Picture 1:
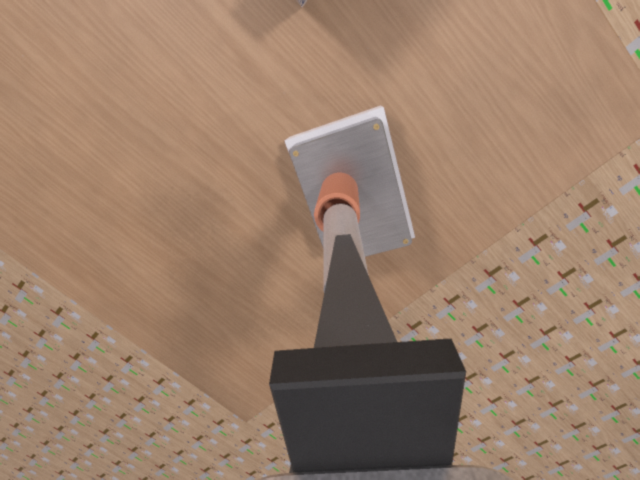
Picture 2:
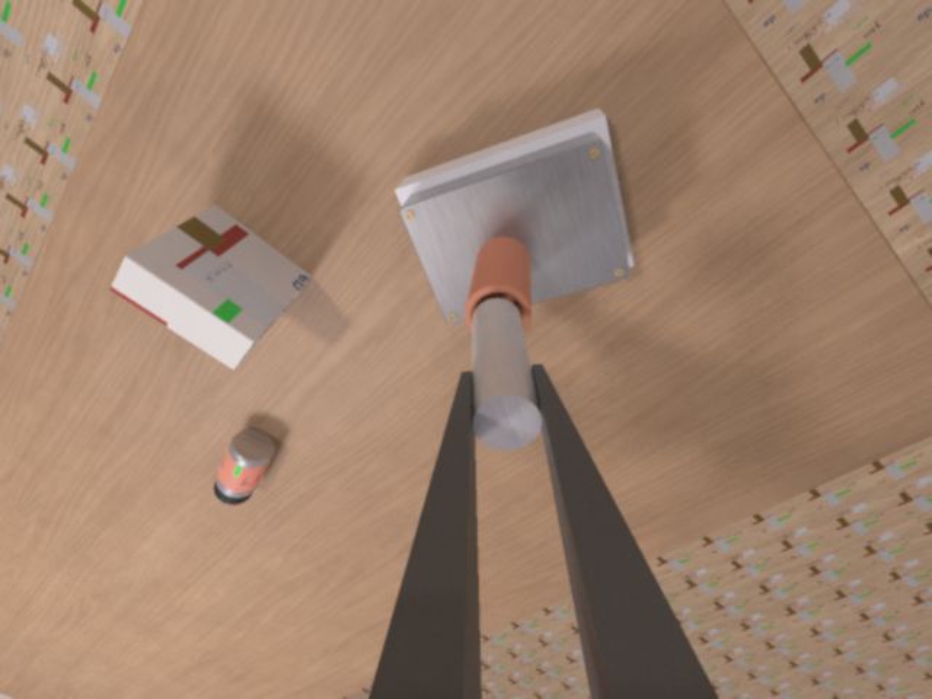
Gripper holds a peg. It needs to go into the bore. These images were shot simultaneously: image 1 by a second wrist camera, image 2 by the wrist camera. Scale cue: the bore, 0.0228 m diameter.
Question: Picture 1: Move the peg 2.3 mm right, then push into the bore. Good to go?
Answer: Not yet. That move goes the wrong way. Swing the peg's rear end 4 degrees left and 5 degrees toward the camera, pivoting on its tip. Shift the peg 2.3 mm left. Then slide it straight in.
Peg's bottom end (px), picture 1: [340, 219]
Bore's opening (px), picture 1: [337, 215]
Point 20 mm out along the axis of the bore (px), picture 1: [335, 226]
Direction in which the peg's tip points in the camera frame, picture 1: [0.01, -0.49, 0.87]
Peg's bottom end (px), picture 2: [496, 320]
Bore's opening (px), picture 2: [498, 316]
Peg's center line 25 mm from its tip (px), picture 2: [499, 347]
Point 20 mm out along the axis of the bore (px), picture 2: [495, 338]
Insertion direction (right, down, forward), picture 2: [0.10, -0.54, 0.83]
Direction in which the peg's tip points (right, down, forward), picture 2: [0.01, -0.49, 0.87]
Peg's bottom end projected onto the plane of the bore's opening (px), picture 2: [497, 311]
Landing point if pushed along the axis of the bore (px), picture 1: [340, 215]
